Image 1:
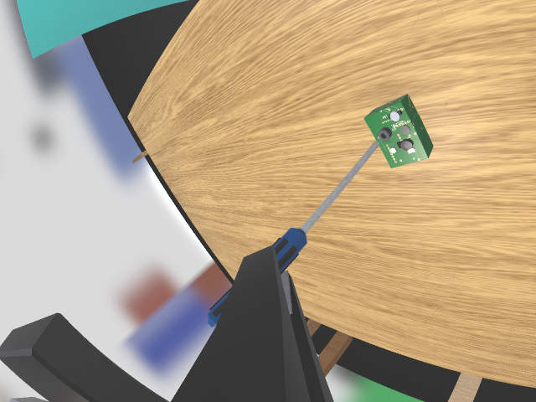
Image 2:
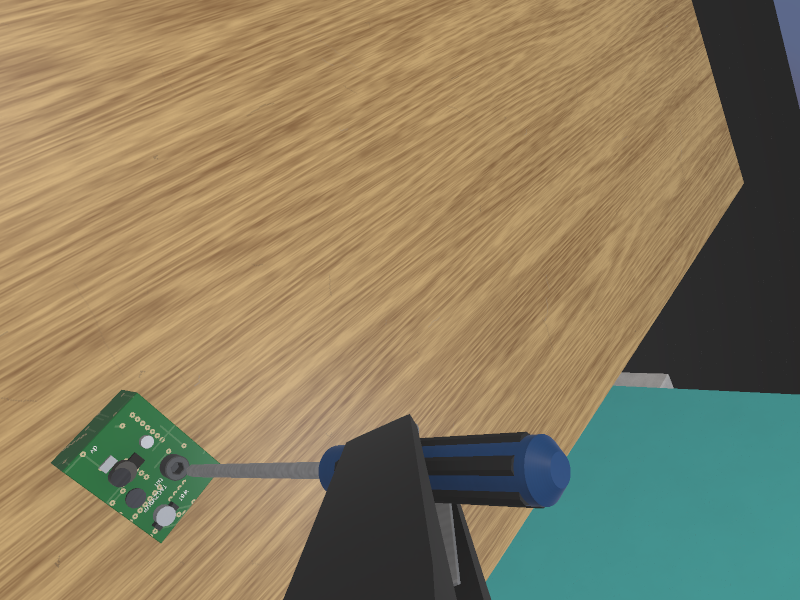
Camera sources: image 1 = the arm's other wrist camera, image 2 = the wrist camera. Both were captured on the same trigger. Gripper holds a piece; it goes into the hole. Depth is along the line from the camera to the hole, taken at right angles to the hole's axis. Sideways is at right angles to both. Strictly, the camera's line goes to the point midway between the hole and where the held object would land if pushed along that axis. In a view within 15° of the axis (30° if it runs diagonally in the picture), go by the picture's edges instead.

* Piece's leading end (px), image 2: (191, 470)
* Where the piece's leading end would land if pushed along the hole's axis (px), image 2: (179, 465)

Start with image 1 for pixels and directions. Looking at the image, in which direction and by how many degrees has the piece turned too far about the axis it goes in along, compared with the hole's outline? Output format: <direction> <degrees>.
clockwise 10
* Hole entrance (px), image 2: (177, 468)
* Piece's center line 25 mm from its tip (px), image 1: (359, 164)
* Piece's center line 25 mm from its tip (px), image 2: (224, 470)
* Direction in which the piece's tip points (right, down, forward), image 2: [-0.67, 0.21, 0.71]
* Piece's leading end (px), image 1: (376, 143)
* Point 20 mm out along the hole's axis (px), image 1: (373, 148)
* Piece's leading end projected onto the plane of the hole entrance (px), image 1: (382, 136)

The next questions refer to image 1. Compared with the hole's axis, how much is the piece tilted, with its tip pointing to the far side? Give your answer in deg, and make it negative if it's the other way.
-9

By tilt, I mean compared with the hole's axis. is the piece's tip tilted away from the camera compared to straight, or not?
no
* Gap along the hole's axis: 11.1 mm
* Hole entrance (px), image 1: (383, 136)

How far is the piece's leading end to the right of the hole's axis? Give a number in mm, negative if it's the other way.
-0.5
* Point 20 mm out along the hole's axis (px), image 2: (199, 477)

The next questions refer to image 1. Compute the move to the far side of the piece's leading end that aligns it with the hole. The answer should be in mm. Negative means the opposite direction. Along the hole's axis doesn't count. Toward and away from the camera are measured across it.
-1.0

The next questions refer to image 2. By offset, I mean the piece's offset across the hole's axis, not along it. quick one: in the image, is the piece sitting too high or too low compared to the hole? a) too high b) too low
a

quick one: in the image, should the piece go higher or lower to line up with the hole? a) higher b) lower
b
